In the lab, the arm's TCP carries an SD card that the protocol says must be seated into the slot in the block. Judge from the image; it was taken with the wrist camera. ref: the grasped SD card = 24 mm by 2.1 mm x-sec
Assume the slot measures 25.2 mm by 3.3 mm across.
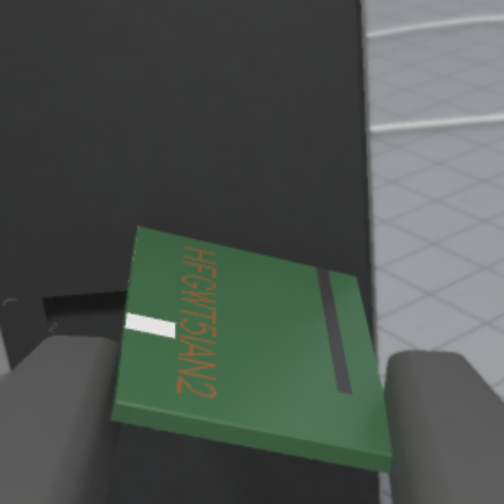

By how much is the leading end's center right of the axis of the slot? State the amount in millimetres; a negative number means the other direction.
9

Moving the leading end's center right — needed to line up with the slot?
no

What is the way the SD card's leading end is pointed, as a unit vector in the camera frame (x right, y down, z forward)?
[-0.07, -0.55, 0.83]

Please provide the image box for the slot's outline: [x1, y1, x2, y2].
[41, 279, 269, 322]

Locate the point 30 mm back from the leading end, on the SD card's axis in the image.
[257, 425]

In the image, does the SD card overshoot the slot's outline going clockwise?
Yes.

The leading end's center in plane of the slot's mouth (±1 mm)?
no

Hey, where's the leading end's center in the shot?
[246, 259]

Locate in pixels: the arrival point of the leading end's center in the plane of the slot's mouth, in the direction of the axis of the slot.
[246, 247]

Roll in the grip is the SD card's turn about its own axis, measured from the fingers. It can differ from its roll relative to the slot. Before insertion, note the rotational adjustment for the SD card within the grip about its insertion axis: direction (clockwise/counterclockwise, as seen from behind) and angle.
Counterclockwise, 13°

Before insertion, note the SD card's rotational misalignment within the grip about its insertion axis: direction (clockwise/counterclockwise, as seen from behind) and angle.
Clockwise, 13°

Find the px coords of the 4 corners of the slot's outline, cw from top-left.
[41, 297], [266, 279], [269, 304], [47, 322]

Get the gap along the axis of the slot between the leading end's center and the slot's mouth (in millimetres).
3 mm

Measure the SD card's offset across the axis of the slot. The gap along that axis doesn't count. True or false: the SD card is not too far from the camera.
True

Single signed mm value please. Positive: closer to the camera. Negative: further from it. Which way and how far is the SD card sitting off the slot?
8

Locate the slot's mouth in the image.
[156, 301]

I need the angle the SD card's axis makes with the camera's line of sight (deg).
27°
